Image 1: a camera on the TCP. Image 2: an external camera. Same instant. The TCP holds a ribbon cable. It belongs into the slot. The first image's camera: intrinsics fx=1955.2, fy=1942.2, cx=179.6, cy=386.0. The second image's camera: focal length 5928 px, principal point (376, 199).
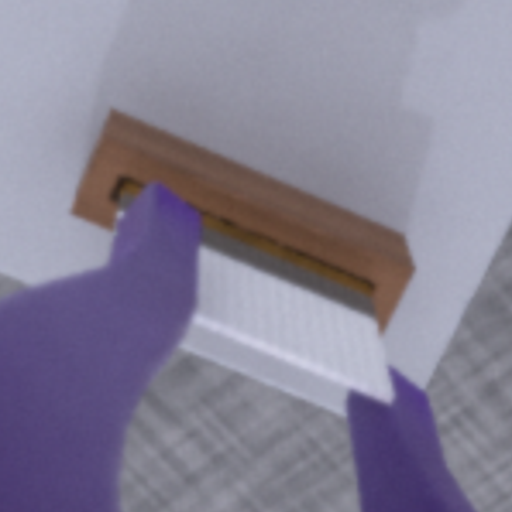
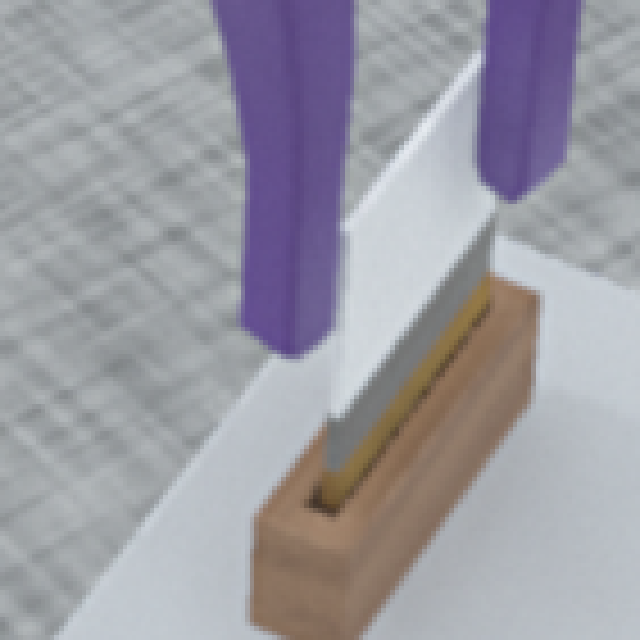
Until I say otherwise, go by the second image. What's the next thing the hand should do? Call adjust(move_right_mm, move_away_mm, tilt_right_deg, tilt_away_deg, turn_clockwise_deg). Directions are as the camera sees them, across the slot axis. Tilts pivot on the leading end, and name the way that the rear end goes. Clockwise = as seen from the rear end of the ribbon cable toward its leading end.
adjust(-0.5, 0.2, 0, 0, 0)

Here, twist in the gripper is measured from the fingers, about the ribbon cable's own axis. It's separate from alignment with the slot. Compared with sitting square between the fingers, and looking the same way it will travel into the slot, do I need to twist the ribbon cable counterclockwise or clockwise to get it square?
clockwise
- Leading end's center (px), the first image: (245, 239)
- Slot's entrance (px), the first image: (243, 243)
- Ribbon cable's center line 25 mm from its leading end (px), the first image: (249, 323)
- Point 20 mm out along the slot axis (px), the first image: (245, 308)
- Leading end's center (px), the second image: (406, 400)
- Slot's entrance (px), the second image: (400, 399)
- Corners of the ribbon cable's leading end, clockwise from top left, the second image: (475, 296), (488, 302), (335, 508), (321, 502)
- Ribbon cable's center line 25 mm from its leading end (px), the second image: (423, 169)
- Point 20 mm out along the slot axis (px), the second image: (414, 215)
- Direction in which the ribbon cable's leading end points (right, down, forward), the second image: [-0.05, 0.70, 0.71]
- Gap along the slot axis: 0 mm
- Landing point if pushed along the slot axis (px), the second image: (406, 402)
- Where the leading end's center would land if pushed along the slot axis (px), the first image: (245, 238)
